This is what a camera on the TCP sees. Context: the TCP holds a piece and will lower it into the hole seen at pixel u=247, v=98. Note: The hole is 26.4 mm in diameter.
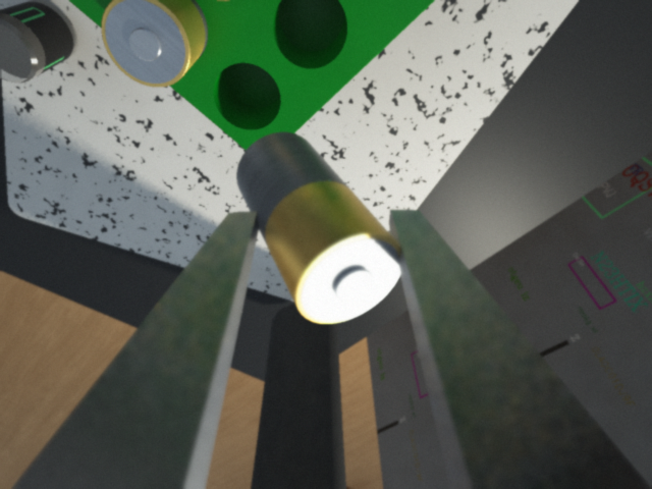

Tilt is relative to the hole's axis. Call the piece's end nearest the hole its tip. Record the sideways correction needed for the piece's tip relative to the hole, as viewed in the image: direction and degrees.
Right, 22°
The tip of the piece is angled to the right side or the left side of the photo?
It is angled to the left side.
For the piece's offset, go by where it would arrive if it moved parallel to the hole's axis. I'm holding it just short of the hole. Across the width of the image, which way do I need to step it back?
To the left.
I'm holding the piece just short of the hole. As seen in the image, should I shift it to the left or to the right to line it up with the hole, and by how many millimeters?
To the left, 16.5 mm
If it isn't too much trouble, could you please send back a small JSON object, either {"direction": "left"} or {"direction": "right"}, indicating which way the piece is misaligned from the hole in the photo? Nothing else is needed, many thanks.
{"direction": "right"}
